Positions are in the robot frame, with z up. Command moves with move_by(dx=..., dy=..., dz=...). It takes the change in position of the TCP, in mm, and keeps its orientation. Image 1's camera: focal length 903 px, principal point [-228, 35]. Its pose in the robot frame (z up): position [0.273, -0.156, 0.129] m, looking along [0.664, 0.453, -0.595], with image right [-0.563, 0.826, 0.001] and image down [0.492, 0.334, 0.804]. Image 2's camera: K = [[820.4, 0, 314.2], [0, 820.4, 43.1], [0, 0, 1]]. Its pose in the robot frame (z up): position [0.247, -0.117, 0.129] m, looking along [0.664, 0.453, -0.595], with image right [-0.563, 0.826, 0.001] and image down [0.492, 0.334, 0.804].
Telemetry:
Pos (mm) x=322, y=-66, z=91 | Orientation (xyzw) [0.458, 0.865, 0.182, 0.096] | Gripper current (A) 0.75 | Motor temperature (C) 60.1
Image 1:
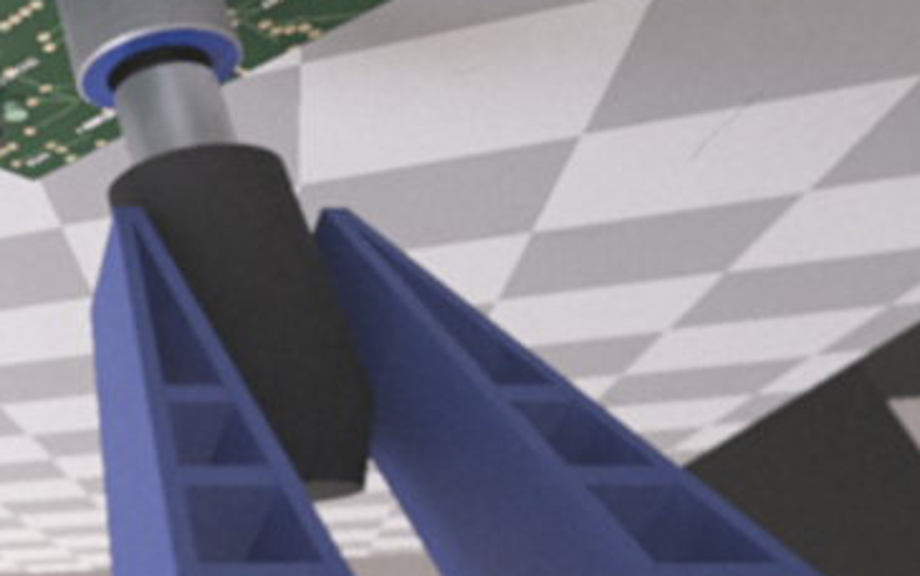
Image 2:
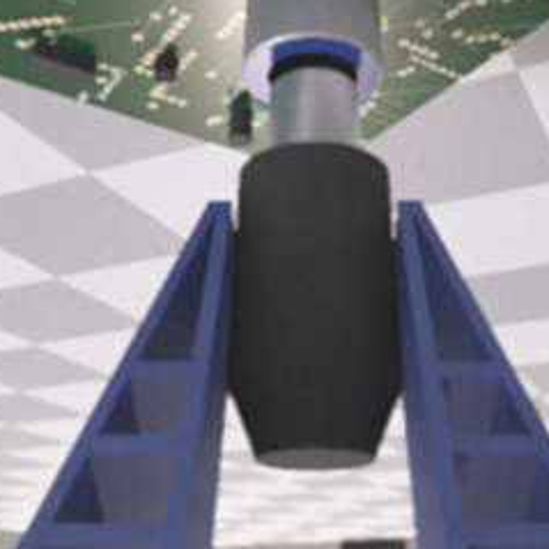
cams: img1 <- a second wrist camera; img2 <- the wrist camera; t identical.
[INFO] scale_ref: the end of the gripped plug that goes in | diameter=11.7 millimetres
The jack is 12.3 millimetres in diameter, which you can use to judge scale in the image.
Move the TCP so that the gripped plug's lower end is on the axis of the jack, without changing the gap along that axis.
move_by(dx=0, dy=0, dz=0)
